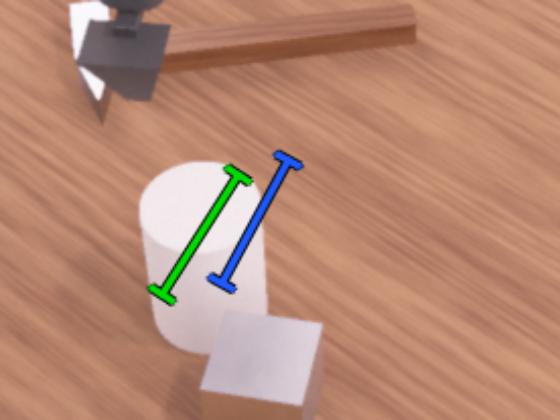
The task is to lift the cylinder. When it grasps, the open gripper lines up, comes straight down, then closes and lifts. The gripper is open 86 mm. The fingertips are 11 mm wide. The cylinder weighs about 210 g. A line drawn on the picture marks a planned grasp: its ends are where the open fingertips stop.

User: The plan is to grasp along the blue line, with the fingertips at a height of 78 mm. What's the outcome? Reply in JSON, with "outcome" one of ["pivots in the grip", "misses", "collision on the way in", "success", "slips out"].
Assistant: {"outcome": "slips out"}
